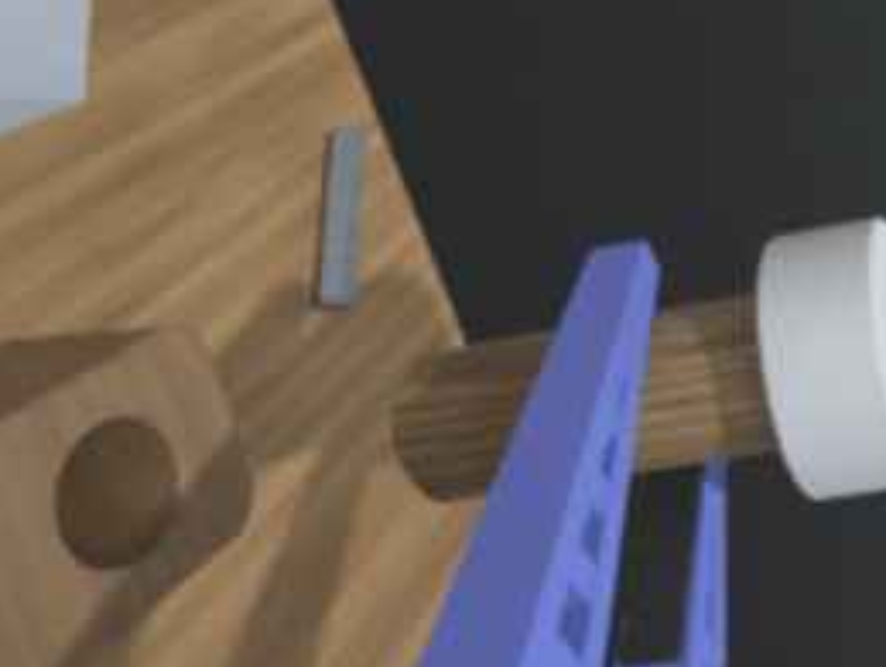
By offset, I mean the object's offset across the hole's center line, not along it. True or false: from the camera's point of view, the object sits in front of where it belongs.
False
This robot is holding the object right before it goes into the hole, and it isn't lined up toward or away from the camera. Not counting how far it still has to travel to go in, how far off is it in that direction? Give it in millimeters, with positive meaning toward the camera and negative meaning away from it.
-3.5 mm
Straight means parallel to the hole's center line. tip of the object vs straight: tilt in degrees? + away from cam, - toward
-5°
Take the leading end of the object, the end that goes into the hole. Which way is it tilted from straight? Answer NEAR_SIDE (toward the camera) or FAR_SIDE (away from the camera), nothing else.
NEAR_SIDE
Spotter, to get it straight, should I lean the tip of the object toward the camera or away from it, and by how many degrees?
Away from the camera, 5°
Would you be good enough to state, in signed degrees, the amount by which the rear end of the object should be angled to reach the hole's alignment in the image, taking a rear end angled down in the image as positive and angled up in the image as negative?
+6°
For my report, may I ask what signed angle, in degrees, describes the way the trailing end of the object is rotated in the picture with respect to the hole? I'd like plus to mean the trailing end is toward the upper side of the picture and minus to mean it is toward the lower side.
+6°
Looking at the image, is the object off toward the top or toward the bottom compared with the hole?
It's off toward the top of the image.
